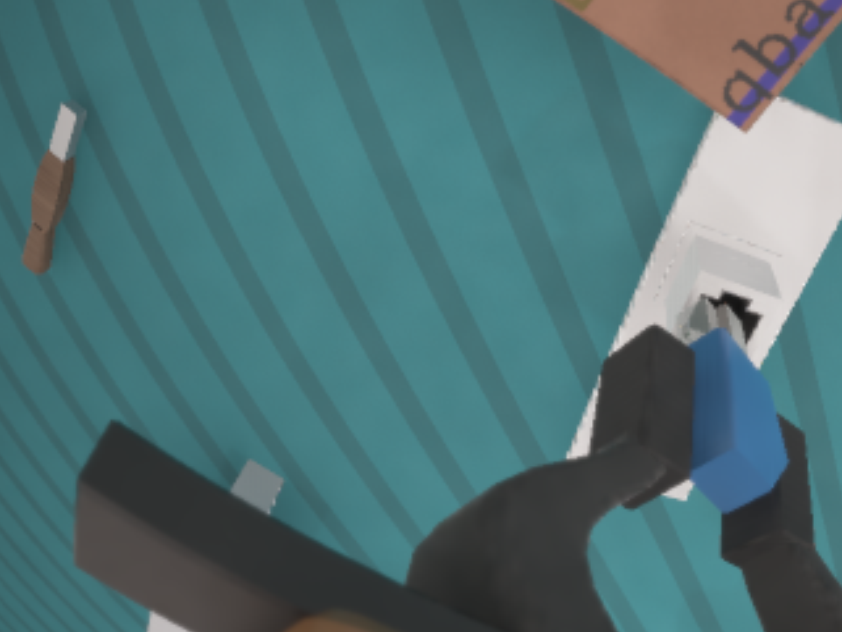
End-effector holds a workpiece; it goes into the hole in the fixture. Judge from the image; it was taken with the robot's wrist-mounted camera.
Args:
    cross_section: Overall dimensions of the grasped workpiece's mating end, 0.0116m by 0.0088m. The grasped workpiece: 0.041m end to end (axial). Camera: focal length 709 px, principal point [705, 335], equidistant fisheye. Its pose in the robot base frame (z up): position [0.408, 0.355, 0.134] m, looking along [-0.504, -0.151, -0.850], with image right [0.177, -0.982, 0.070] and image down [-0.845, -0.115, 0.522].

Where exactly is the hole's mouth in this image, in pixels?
[724, 320]
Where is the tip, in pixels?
[707, 327]
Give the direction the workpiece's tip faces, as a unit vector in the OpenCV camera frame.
[-0.07, -0.52, 0.85]
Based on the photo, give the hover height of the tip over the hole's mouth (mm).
2
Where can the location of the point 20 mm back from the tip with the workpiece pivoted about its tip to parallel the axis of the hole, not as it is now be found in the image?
[717, 392]
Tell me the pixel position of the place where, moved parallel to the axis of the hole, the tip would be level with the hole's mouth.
[707, 322]
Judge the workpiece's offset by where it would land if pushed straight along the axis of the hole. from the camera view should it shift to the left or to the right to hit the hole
to the right
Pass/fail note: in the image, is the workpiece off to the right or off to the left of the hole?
Off to the left
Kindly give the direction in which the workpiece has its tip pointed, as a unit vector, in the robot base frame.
[0.00, 0.00, -1.00]
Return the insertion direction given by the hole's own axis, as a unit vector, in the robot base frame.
[0.00, 0.00, -1.00]
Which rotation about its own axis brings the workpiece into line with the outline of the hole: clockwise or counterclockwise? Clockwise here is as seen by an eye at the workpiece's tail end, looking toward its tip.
Counterclockwise
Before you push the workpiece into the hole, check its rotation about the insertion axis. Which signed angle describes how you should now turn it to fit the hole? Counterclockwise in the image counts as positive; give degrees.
+32.2°
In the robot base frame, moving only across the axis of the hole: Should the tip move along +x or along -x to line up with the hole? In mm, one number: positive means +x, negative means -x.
1
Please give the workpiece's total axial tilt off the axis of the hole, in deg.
0.0
